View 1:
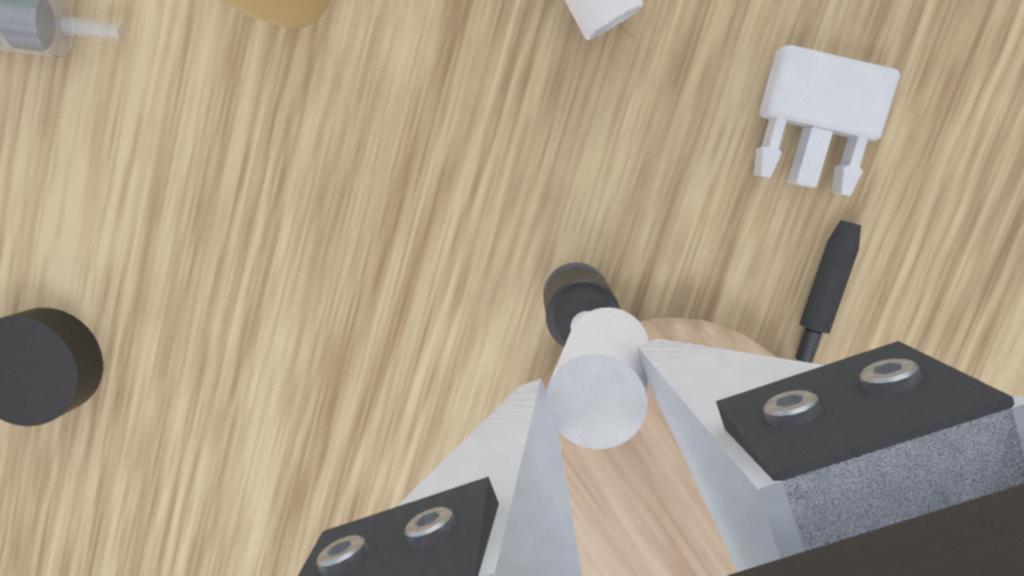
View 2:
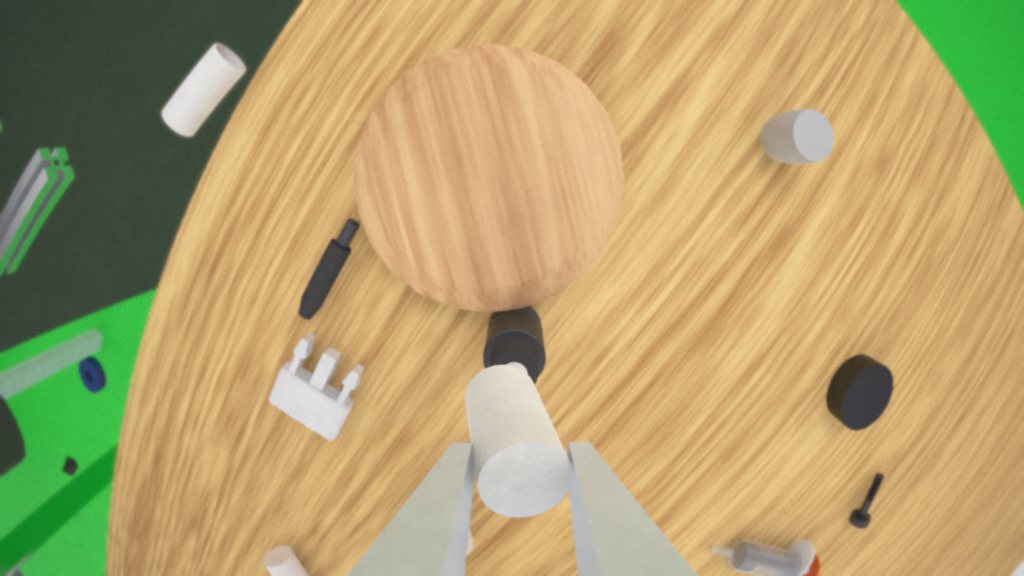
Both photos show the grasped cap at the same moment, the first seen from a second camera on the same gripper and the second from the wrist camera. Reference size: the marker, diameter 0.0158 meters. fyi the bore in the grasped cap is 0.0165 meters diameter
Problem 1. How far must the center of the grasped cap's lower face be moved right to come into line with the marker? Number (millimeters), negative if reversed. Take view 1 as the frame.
-4

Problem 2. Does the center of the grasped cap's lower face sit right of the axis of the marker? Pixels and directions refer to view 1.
Yes

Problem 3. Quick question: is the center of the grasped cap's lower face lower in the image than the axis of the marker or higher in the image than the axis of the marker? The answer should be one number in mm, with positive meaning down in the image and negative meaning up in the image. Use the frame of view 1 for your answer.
1

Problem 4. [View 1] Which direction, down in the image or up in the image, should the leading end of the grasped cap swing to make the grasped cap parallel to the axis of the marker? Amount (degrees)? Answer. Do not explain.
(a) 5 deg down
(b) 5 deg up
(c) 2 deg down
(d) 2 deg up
c

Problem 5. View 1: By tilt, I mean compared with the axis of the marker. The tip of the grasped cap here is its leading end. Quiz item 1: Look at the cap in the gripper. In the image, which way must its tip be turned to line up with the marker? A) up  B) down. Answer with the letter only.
B

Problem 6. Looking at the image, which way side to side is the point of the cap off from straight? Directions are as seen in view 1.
Right

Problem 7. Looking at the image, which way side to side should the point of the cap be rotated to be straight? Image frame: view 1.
Left

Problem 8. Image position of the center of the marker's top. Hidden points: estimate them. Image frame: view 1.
(588, 333)

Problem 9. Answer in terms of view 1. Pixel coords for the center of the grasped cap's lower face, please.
(608, 346)

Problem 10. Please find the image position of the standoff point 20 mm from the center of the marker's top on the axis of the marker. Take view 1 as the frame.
(595, 355)

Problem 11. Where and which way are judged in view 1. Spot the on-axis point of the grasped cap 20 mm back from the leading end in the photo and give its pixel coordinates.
(602, 373)

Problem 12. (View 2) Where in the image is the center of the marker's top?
(513, 386)

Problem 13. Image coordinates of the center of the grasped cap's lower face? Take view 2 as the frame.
(500, 396)

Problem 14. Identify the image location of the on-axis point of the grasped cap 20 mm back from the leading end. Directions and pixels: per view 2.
(512, 437)

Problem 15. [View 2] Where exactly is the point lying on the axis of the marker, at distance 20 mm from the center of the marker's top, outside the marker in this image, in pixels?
(513, 421)

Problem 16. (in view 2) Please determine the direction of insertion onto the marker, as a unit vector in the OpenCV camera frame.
[0.01, -0.23, 0.97]

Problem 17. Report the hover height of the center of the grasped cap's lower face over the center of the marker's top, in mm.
10

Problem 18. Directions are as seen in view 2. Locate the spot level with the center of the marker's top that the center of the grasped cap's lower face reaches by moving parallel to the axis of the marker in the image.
(501, 380)

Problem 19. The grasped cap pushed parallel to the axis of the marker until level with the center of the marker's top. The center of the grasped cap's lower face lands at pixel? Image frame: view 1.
(604, 336)

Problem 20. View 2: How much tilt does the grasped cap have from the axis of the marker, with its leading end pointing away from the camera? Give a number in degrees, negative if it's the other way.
0

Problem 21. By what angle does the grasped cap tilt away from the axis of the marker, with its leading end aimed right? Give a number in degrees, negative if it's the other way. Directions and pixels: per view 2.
-10
